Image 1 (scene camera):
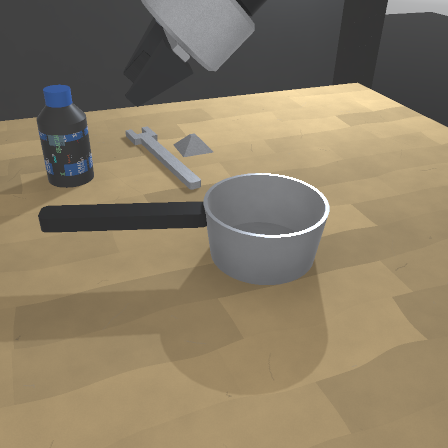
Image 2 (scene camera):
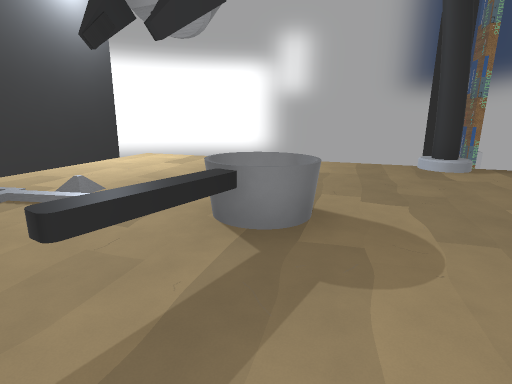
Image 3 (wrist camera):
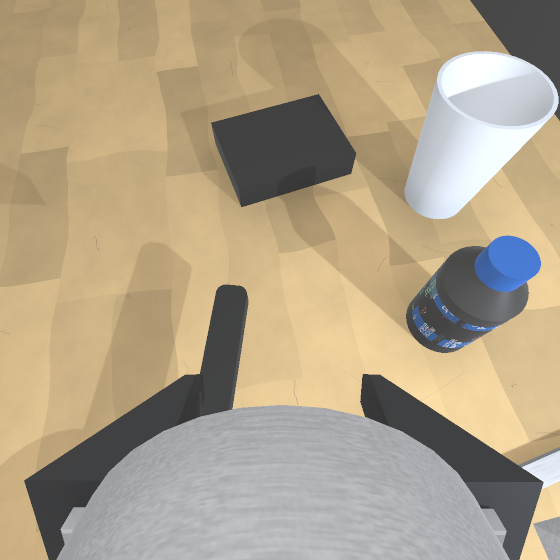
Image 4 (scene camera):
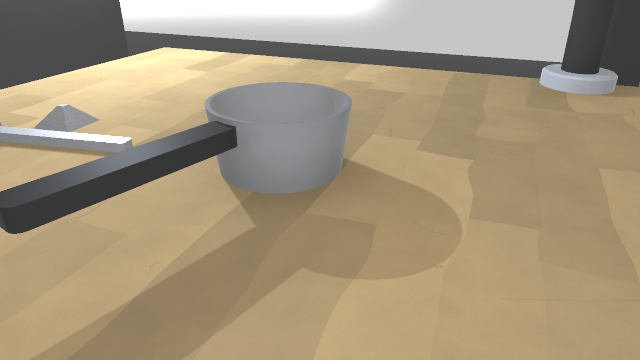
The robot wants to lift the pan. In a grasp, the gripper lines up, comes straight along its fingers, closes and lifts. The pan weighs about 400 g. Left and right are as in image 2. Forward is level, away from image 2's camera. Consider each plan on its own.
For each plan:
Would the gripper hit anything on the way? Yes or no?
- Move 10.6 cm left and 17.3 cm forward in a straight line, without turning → No
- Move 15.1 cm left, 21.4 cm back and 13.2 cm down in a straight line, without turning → Yes
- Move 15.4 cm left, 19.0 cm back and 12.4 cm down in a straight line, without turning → Yes
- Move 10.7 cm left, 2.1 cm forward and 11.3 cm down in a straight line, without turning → No
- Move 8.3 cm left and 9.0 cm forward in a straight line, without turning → No
